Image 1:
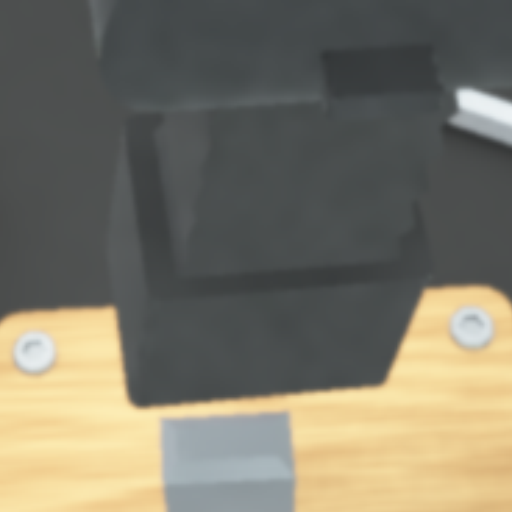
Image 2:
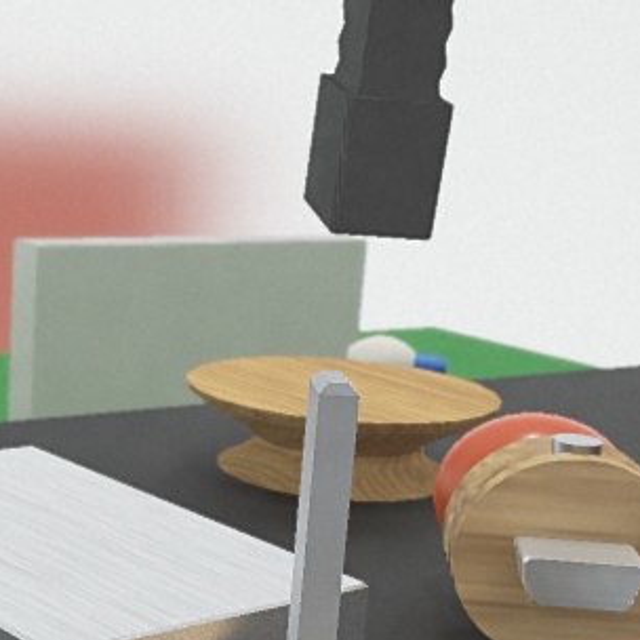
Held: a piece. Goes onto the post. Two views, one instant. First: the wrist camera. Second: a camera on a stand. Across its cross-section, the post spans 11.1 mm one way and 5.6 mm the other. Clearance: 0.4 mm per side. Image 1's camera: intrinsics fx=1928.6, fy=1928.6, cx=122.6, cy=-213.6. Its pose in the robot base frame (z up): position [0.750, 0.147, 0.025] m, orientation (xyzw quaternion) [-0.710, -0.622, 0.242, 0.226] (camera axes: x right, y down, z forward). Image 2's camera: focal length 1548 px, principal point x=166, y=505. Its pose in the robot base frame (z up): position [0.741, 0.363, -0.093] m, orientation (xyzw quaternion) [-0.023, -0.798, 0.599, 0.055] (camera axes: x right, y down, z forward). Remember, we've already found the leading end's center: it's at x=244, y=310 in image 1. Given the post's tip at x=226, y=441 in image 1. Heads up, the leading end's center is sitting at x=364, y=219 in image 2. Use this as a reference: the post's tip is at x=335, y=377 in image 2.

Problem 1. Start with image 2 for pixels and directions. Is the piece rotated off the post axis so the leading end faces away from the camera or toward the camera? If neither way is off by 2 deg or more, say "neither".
away

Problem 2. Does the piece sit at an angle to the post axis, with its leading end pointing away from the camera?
yes

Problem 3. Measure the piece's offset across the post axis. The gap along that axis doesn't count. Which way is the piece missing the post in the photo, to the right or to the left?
It's missing it to the right.

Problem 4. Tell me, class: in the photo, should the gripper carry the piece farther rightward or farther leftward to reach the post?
It should carry it farther leftward.

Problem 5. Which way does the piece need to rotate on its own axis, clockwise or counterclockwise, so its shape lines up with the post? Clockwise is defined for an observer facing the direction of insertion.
clockwise

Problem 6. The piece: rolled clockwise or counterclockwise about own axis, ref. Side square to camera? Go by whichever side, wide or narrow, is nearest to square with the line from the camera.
counterclockwise

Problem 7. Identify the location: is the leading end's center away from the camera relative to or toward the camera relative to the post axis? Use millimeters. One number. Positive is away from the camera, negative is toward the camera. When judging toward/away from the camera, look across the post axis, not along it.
-1.6

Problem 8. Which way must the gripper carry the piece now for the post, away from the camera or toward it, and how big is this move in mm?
Away from the camera, 1.6 mm.
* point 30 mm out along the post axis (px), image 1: x=217, y=290
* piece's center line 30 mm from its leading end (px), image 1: x=302, y=96
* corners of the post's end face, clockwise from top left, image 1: x=175, y=427, x=274, y=422, x=277, y=455, x=177, y=461
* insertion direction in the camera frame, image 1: [0.06, 0.62, 0.78]
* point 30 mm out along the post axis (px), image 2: x=355, y=159
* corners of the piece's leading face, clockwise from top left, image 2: x=301, y=199, x=397, y=206, x=433, y=242, x=329, y=234
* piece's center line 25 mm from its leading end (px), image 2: x=394, y=29
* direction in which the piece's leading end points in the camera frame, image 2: [-0.10, 0.91, 0.40]
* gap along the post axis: 22.2 mm
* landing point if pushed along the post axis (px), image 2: x=349, y=380
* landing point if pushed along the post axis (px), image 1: x=247, y=419

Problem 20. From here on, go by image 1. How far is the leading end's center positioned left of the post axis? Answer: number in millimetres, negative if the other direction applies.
-1.9

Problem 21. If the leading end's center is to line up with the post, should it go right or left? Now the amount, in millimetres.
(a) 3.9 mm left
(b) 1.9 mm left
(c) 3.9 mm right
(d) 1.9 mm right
b

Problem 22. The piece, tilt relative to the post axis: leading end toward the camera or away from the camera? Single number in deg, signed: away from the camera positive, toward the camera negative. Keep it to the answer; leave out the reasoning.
-2

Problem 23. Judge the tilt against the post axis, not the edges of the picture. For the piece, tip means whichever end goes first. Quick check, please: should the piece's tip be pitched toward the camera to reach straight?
No
